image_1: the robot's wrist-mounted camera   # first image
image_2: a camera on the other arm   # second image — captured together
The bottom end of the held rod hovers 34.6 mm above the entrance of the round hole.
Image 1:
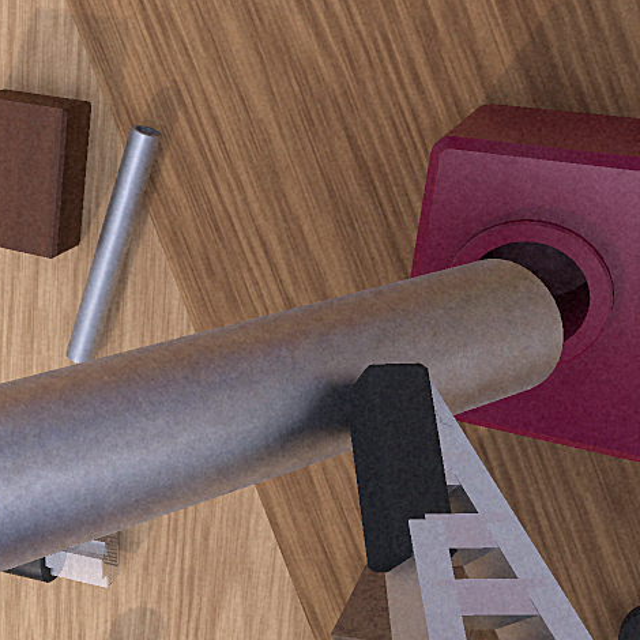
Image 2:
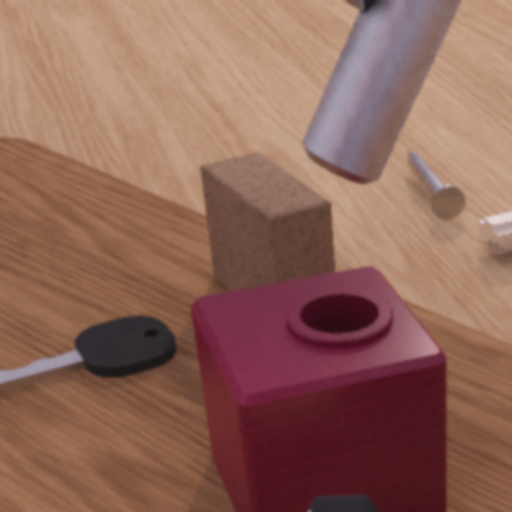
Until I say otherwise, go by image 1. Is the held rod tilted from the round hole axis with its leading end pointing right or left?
Right
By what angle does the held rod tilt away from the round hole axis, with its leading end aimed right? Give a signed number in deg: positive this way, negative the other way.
+28
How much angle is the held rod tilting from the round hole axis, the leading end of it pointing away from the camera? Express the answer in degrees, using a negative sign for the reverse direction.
-10
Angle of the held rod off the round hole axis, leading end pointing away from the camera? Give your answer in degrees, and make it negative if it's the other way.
-10
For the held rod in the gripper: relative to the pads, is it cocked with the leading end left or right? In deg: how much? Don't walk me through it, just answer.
Right, 57°
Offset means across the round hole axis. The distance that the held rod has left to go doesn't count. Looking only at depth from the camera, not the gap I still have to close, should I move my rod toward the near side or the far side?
Toward the far side.
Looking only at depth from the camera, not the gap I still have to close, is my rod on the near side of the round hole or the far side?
It's on the near side.
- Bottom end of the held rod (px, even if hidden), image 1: (510, 322)
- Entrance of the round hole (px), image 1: (524, 297)
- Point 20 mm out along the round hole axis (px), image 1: (507, 337)
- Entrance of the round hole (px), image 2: (339, 313)
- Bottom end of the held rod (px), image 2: (336, 169)
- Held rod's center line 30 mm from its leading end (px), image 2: (404, 18)
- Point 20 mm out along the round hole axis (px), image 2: (334, 225)
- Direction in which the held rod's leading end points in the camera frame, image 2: [-0.45, 0.85, 0.28]
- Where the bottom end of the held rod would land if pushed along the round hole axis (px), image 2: (345, 329)
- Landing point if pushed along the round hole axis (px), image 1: (540, 254)
